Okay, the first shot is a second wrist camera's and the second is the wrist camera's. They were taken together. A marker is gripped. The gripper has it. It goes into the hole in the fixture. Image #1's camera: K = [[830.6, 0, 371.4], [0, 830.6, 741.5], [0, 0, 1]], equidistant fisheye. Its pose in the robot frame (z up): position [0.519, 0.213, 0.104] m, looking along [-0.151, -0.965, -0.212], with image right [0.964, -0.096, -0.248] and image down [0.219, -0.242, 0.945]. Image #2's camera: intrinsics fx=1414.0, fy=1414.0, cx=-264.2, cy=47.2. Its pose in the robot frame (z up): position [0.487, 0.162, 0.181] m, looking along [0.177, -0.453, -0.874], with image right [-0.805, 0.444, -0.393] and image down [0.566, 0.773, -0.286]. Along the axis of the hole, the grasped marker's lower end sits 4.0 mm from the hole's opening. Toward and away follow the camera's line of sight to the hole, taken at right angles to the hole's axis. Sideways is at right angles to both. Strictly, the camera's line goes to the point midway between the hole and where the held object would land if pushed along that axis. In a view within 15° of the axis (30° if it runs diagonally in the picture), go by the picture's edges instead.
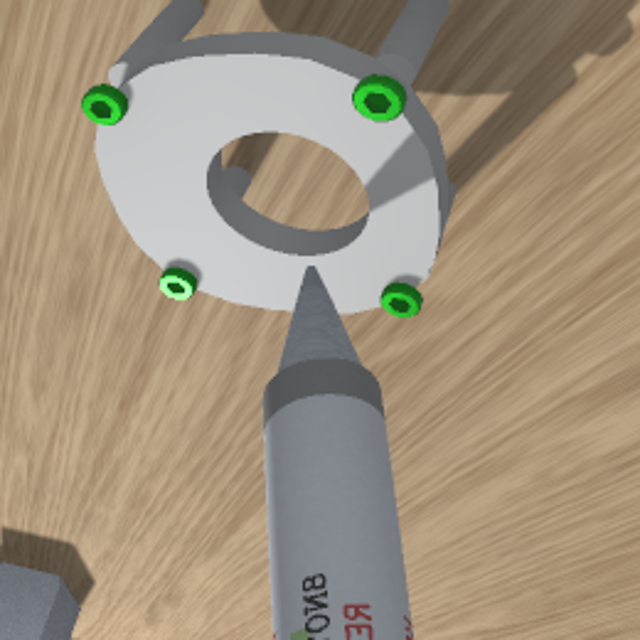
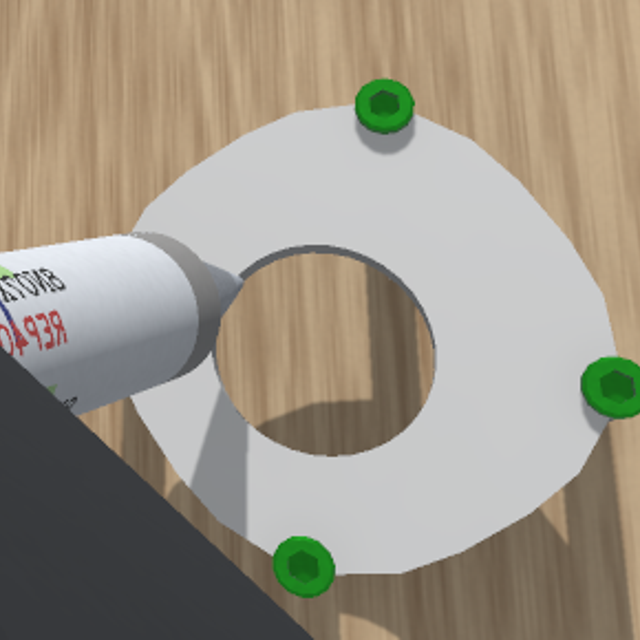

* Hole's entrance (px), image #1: (286, 197)
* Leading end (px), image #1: (311, 269)
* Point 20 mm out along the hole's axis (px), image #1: (231, 307)
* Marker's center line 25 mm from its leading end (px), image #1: (323, 411)
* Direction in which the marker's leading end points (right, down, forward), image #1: [-0.09, -0.95, 0.29]
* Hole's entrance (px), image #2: (320, 348)
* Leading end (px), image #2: (237, 282)
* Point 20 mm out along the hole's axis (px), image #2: (313, 325)
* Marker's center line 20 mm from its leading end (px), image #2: (160, 302)
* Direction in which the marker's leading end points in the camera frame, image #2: [0.63, 0.04, 0.78]
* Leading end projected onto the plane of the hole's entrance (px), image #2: (240, 288)
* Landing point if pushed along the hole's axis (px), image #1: (319, 249)
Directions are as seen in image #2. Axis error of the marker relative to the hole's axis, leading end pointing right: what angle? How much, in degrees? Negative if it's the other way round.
16
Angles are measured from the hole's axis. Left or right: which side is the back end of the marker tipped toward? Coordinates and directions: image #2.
Left
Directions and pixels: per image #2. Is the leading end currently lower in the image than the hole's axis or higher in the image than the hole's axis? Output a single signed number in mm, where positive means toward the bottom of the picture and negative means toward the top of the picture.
-6.5
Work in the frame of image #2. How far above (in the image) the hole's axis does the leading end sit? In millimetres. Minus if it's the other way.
6.5
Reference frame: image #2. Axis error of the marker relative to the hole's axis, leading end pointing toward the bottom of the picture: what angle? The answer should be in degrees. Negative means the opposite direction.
-12
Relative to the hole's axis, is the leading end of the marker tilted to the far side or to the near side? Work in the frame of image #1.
Far side
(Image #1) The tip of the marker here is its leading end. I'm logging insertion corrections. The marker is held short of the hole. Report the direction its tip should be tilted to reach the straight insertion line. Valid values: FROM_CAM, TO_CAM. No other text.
TO_CAM
